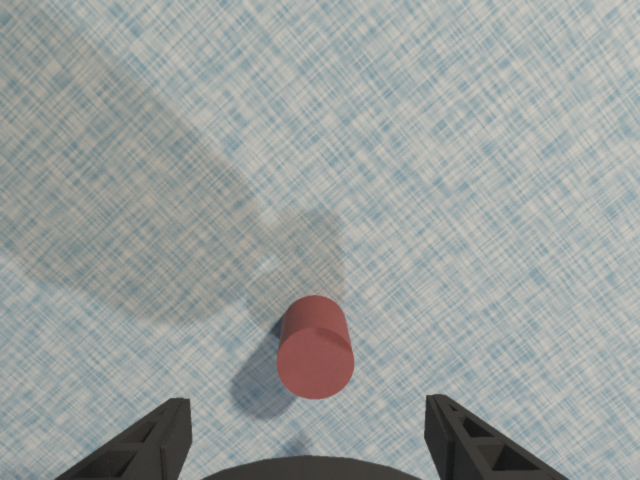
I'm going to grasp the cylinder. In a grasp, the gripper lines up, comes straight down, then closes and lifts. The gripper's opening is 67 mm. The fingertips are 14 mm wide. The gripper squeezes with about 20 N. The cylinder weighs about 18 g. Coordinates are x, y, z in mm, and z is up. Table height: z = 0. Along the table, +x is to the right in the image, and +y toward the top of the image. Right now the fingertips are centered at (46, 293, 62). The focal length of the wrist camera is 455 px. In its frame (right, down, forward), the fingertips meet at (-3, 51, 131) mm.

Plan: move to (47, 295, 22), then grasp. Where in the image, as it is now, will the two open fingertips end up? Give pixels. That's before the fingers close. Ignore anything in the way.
(223, 351) and (402, 349)

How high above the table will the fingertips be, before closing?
22 mm

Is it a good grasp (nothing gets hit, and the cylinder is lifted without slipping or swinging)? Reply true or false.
true
